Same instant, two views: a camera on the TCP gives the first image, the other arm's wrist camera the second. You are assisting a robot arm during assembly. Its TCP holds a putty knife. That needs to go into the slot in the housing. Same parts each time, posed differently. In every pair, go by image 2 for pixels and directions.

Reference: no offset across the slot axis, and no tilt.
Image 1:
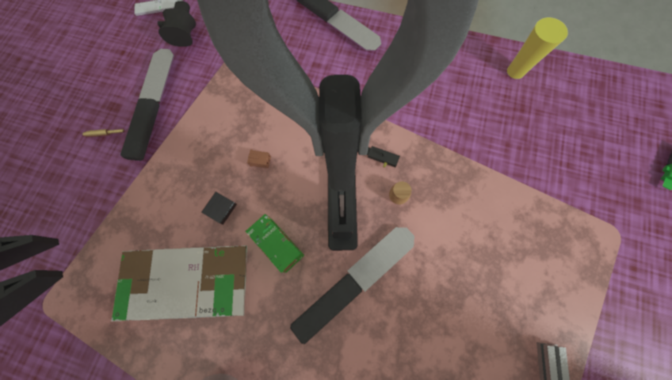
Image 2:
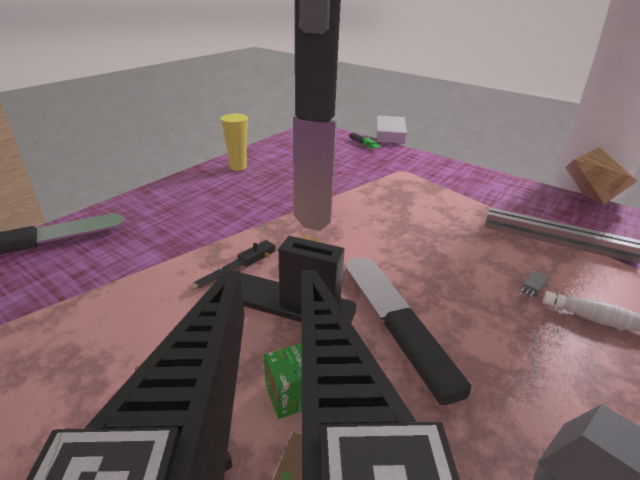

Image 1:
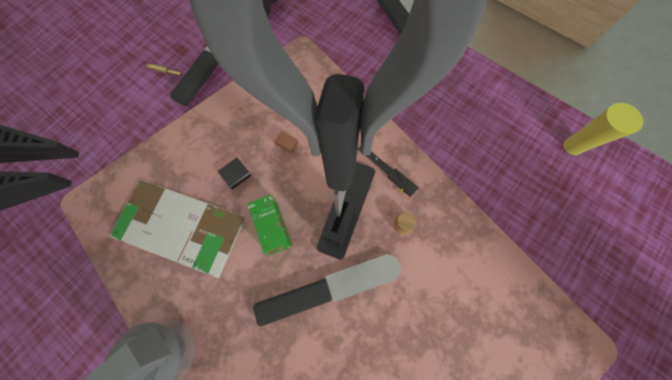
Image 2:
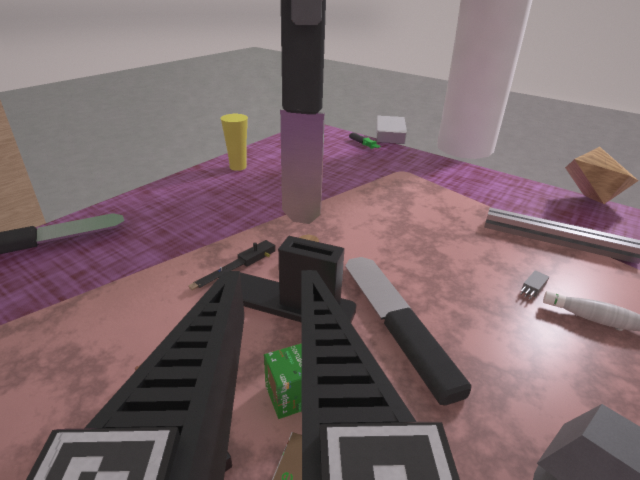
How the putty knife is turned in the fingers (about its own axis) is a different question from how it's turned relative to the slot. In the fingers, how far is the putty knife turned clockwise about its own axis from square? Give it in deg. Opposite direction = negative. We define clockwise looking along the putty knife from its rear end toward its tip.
15

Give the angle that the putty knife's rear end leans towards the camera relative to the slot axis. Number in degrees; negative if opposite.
0
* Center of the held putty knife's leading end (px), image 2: (301, 222)
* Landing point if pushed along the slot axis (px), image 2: (301, 246)

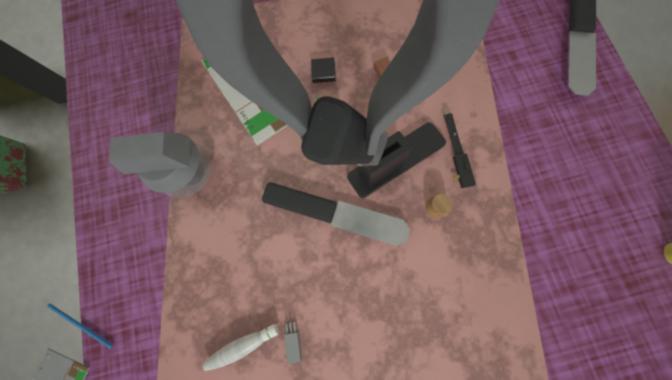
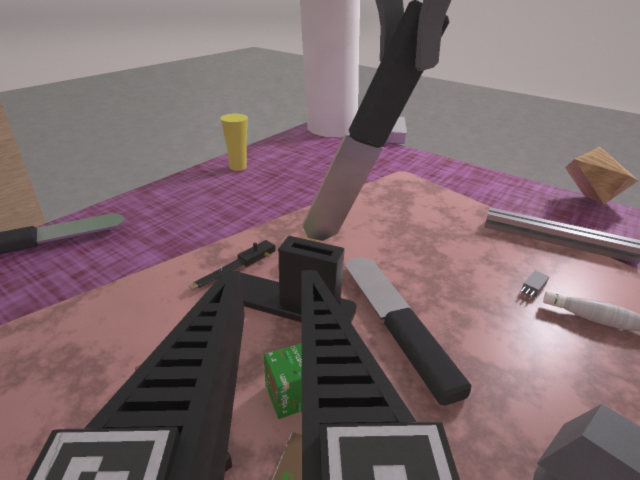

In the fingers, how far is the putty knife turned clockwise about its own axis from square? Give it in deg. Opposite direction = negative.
20
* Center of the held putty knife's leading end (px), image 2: (315, 238)
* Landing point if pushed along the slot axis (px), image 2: (314, 249)

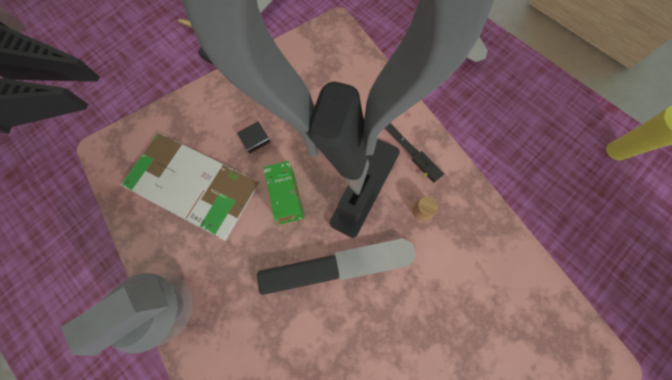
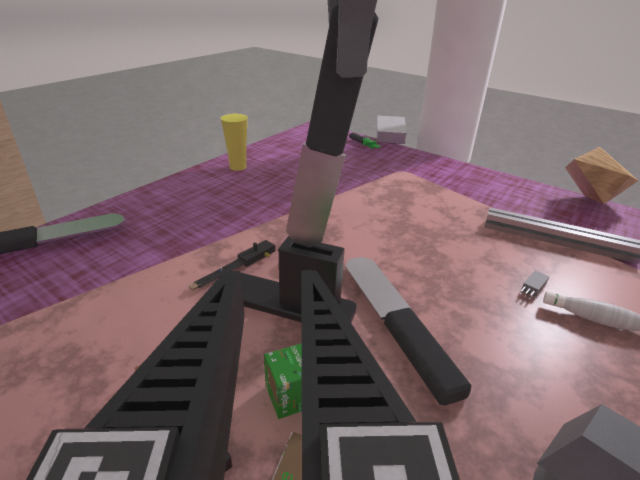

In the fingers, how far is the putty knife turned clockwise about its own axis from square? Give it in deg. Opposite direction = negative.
20

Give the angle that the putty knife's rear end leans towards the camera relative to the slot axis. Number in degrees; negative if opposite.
7
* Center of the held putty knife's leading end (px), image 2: (302, 244)
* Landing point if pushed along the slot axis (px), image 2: (302, 246)
